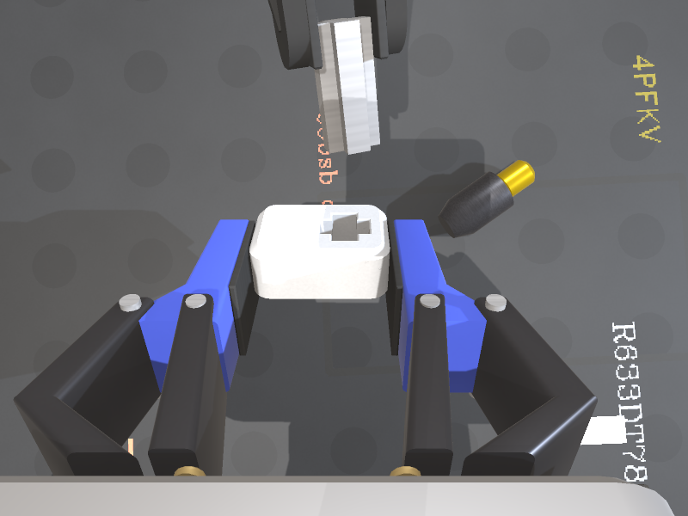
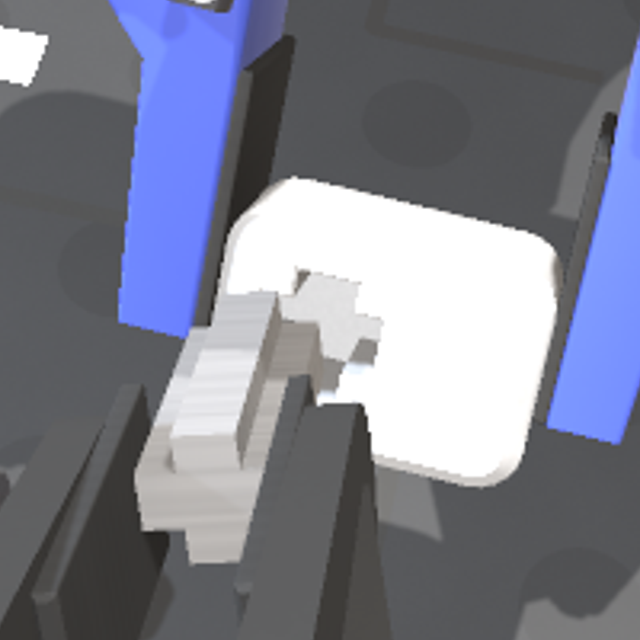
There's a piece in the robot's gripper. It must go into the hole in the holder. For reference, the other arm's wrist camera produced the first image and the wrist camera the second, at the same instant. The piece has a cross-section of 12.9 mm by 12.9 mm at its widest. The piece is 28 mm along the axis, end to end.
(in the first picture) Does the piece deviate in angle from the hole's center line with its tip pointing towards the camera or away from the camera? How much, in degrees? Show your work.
If it were straight, the piece would be seen about 67° from end-on
It's seen about 74° from end-on
Its back end leans 74 - 67 = 7° away from the camera, so its tip points towards the camera
Answer: Towards, 7°
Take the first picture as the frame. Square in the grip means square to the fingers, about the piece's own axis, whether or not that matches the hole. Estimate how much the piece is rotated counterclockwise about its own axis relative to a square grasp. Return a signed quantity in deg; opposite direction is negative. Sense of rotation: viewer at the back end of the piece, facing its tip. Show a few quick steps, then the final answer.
Across its tip, its midline runs from (327, 150) to (376, 141)
Square in the fingers, that would run from (327, 150) to (376, 141)
So it's rolled about 0°
Answer: 0
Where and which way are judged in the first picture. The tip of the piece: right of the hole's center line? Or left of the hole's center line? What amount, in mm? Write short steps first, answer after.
Tip at (352, 146), hole at (344, 226)
Gap along the axis ≈ 28.0 mm
Pushed straight in, it lands at (351, 240)
Its miss has a component of 7.4 px right
Scale that way ≈ 3.51 px/mm
Offset = 7.4 / 3.51 = 2.1 mm
Answer: Right, 2.1 mm
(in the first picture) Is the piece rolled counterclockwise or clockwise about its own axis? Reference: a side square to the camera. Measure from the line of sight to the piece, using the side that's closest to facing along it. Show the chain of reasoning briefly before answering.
Across its tip, its midline runs from (327, 150) to (376, 141)
Square to the camera, that would run from (326, 148) to (378, 143)
So it's rolled about 14° counterclockwise
Answer: Counterclockwise
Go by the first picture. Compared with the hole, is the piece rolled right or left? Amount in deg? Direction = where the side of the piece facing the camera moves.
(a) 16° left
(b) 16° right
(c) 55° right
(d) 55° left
b
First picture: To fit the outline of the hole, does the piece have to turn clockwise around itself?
Yes
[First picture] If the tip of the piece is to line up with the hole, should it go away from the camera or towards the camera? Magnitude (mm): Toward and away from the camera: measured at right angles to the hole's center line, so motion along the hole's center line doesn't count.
Away, 7.5 mm
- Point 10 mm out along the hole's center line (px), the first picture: (344, 195)
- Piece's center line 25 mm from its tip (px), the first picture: (340, 37)
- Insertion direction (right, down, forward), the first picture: [0.00, 0.81, 0.59]
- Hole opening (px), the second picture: (316, 336)
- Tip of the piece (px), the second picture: (257, 349)
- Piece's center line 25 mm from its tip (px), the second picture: (218, 479)
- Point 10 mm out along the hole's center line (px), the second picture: (299, 364)
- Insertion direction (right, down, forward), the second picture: [0.09, -0.26, 0.96]
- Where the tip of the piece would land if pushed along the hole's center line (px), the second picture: (311, 272)
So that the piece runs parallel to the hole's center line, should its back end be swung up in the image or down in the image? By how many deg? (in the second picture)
Up, 9°
